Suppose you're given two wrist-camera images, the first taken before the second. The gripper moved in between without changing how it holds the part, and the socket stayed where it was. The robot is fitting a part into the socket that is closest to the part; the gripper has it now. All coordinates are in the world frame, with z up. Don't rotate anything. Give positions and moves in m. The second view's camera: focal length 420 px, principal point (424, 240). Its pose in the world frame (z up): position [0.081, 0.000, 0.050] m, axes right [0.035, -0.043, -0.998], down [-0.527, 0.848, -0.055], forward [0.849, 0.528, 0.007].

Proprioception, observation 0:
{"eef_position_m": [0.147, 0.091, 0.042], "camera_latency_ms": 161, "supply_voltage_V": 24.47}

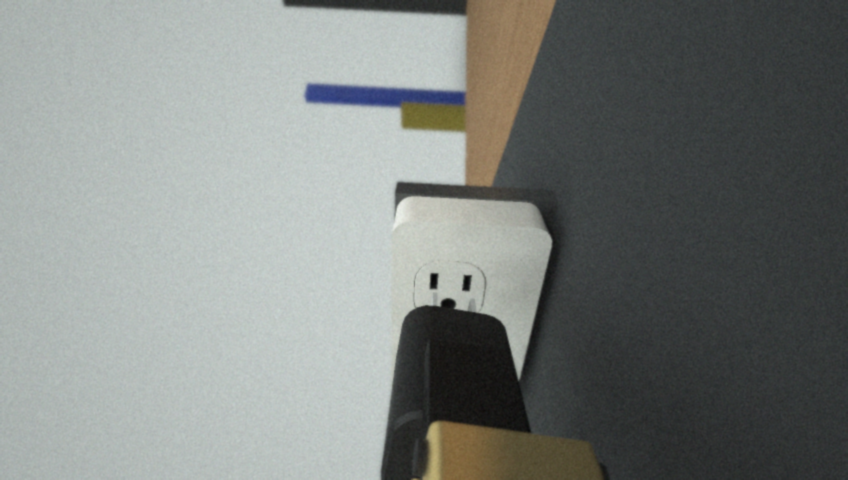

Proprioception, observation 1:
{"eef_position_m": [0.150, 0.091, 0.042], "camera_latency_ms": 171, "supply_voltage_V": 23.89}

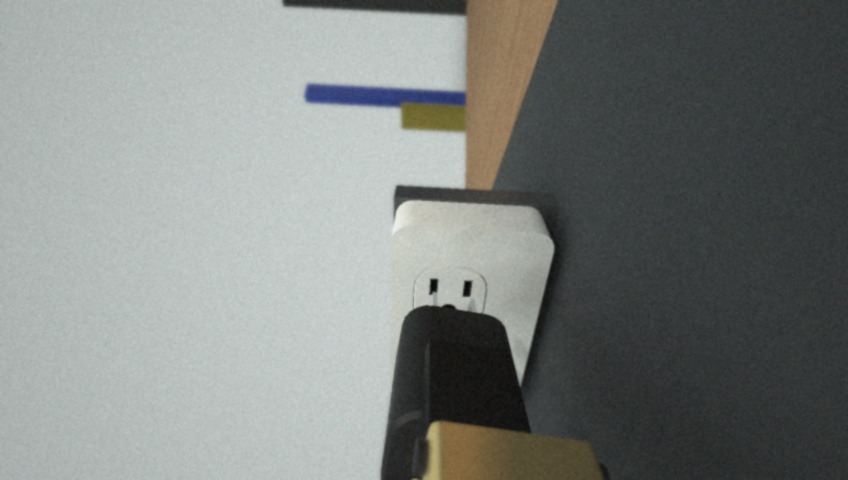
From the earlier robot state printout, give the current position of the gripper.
[0.150, 0.091, 0.042]
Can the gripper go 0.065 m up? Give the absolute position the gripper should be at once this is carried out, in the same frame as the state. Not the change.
[0.150, 0.091, 0.107]
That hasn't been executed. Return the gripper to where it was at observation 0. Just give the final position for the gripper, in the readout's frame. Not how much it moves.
[0.147, 0.091, 0.042]
